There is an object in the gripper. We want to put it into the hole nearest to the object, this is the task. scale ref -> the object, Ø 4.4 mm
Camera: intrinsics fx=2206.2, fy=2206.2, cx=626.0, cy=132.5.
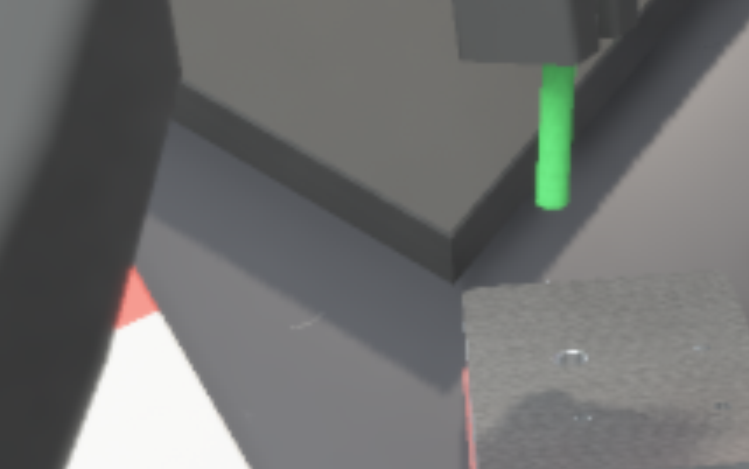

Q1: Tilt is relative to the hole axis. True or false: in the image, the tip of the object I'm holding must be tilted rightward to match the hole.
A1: True
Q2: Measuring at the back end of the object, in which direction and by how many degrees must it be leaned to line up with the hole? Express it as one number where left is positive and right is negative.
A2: +5°
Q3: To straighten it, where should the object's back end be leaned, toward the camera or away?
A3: It should be leaned away from the camera.
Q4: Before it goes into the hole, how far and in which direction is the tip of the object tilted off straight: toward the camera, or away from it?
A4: 6° away from the camera
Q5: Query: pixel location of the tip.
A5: (552, 201)
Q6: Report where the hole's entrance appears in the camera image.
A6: (570, 358)
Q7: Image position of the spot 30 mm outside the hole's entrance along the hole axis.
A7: (561, 161)
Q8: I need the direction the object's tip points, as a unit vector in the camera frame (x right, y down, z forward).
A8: [-0.06, 0.91, 0.42]
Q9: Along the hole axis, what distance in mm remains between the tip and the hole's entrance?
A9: 24.8 mm
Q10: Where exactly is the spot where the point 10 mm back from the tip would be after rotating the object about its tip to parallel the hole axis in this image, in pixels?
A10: (548, 133)
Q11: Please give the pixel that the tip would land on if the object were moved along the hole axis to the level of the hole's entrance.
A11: (560, 364)
